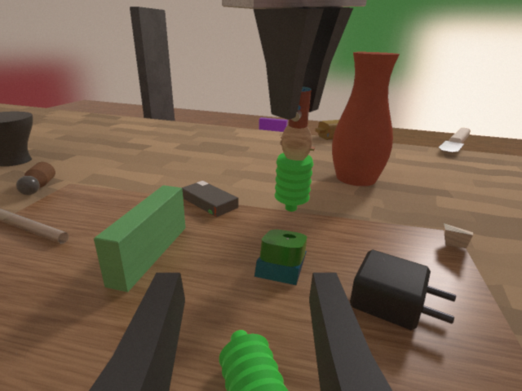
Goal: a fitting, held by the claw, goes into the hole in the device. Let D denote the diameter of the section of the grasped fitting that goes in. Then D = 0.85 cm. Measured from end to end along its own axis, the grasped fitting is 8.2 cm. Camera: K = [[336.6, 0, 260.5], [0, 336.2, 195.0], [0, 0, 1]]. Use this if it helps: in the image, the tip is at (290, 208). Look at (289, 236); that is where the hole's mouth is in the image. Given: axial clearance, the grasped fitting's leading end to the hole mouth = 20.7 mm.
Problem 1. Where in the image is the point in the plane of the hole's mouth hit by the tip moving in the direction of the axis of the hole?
(287, 236)
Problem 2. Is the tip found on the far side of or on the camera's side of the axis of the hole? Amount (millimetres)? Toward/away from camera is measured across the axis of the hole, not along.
Unclear from this view: somewhere between 4.0 mm to the camera's side and 6.0 mm to the far side. I'd look again from closer, or from another side.
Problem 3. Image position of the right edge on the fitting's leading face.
(296, 209)
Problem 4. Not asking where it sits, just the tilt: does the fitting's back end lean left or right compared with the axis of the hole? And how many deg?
left, 1°
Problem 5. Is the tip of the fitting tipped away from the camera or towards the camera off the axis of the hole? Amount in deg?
away, 21°
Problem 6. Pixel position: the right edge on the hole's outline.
(296, 236)
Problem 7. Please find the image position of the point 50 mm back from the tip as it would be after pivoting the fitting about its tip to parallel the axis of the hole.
(299, 136)
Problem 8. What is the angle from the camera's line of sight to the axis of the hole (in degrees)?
73°
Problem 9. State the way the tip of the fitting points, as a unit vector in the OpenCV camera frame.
[-0.02, 0.85, 0.52]
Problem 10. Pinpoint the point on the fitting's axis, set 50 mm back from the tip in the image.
(296, 141)
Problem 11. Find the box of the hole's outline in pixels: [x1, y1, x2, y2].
[282, 233, 296, 238]
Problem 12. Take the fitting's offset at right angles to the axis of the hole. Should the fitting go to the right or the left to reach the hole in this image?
The right
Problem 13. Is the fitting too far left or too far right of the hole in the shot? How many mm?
Left, 1.3 mm
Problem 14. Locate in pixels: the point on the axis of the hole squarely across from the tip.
(292, 208)
